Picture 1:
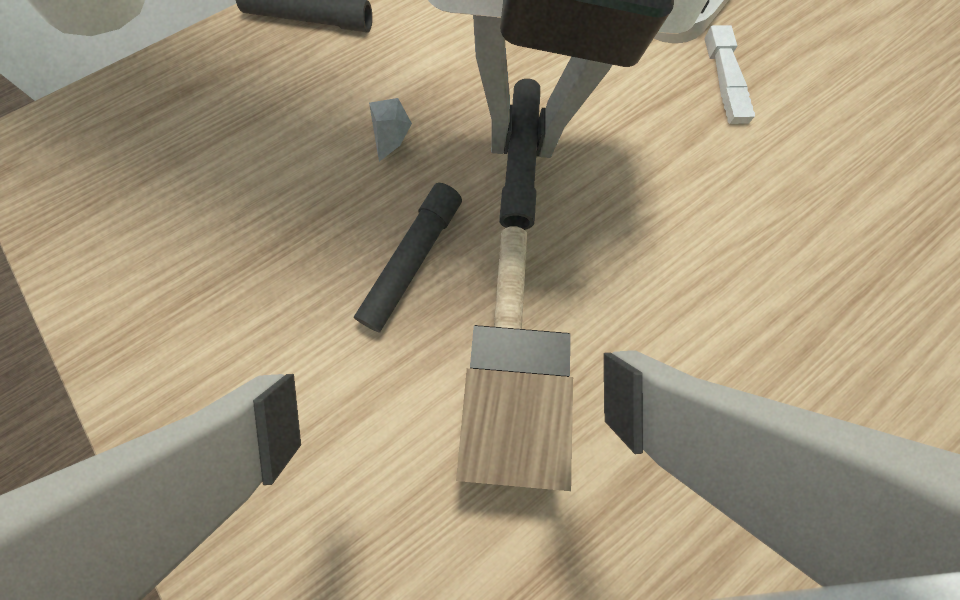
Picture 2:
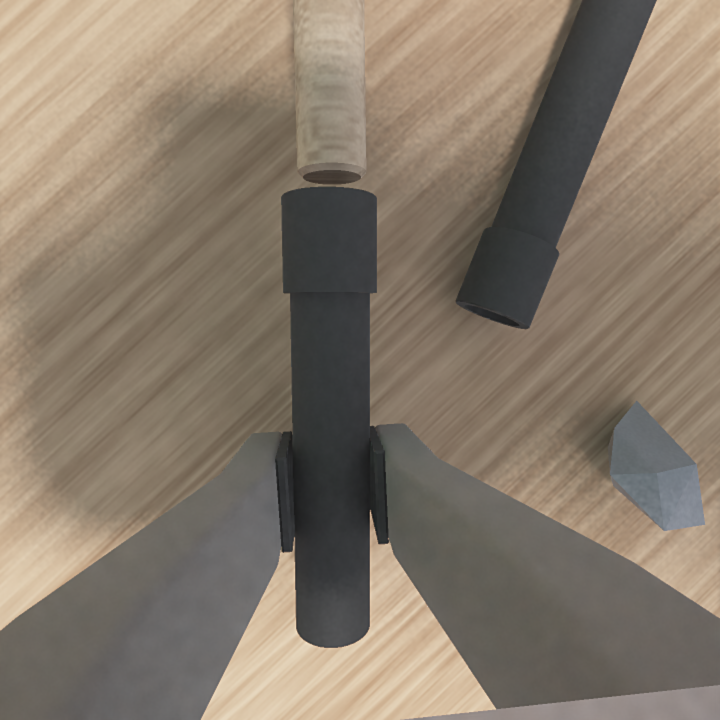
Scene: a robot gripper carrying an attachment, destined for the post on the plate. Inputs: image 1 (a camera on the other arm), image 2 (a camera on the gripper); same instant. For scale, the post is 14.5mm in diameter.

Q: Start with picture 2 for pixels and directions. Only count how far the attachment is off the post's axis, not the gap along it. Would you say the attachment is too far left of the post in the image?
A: Yes

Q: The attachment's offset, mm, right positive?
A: -0.7 mm

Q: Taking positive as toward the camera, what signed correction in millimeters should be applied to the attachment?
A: -2.6 mm

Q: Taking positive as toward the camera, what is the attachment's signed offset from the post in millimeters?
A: +2.6 mm

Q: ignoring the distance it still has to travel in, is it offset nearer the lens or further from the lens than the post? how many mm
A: nearer the lens, 2.6 mm
